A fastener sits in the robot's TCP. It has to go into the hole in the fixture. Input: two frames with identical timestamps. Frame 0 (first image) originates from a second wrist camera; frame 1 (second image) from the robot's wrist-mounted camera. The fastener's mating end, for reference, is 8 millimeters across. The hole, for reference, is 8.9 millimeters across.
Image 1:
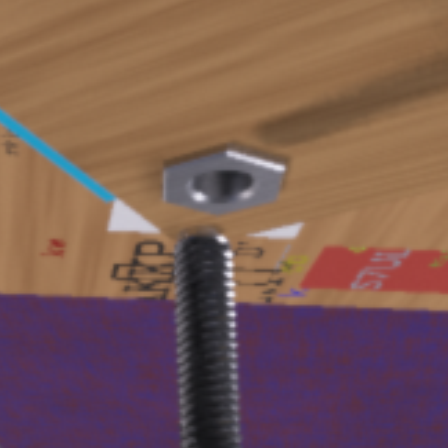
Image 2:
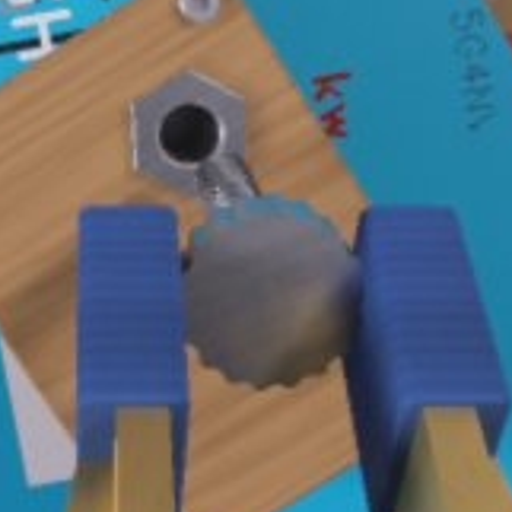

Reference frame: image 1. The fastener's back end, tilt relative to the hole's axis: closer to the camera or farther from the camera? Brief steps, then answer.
Tip at (202, 246)
20 mm back along its center line: (207, 380)
If it were straight, that would be at (203, 387)
The difference has a component of 5.6 px closer to the camera
At about 2.31 px/mm, that's 5.6 / 2.31 = 2.4 mm
Its back end leans asin(2.4 / 20) = 7° that way, so its tip points farther from the camera
=> closer
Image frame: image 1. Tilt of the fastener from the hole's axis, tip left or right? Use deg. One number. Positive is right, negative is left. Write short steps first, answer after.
Tip at (202, 246)
20 mm back along its center line: (207, 380)
If it were straight, that would be at (203, 387)
The difference has a component of 4.2 px right
At about 7.7 px/mm, that's 4.2 / 7.7 = 0.5 mm
Its back end leans asin(0.5 / 20) = 1° that way, so its tip points left
=> -1
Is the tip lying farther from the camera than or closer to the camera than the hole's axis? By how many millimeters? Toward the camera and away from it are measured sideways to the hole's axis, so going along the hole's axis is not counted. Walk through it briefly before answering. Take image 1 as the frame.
Tip at (202, 246), hole at (222, 187)
Gap along the axis ≈ 11.5 mm
Pushed straight in, it lands at (201, 169)
Its miss has a component of 18.5 px closer to the camera
Scale that way ≈ 3.37 px/mm
Offset = 18.5 / 3.37 = 5.5 mm
=> 5.5 mm closer
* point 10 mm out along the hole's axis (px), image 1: (223, 252)
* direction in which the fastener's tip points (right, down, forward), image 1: [0.00, -0.94, 0.34]
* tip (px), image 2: (222, 178)
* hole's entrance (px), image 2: (190, 134)
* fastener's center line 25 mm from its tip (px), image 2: (242, 228)
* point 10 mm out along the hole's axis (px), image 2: (196, 140)
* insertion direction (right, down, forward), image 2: [-0.03, -0.13, 0.99]
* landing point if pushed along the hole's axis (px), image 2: (213, 169)
